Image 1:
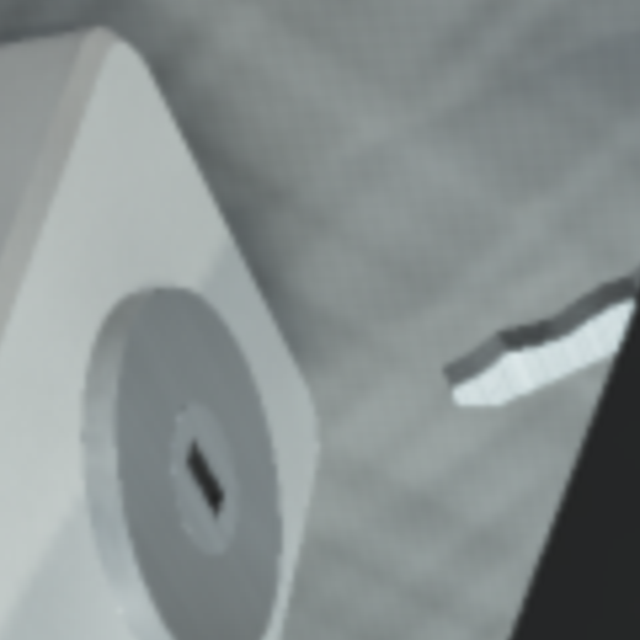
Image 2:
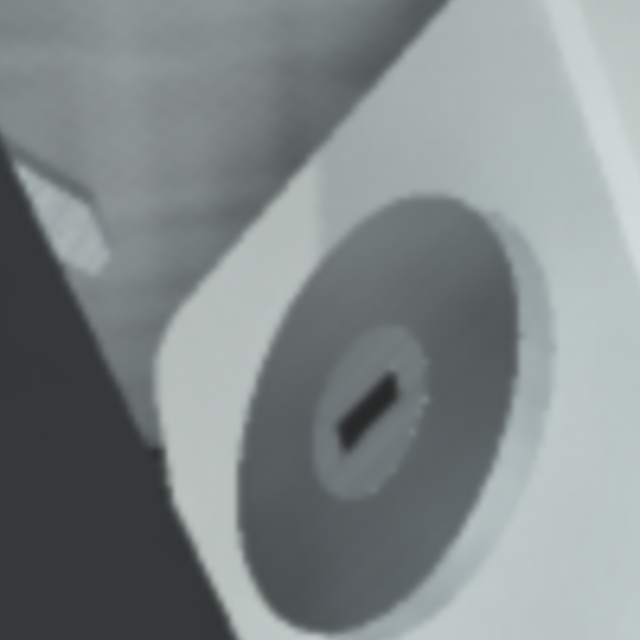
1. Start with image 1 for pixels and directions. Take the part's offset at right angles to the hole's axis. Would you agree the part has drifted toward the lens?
No
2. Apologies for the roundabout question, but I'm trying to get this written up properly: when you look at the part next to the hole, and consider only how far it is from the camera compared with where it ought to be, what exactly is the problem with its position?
It's too far from the camera
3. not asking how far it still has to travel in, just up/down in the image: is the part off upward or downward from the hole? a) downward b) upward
b
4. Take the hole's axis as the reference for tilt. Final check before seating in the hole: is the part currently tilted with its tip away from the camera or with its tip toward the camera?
It is tilted with its tip 15° toward the camera.
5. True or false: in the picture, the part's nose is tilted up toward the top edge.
False
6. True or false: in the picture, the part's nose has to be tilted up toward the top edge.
True
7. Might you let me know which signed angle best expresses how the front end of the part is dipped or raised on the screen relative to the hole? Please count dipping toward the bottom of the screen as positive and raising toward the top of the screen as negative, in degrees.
+16°
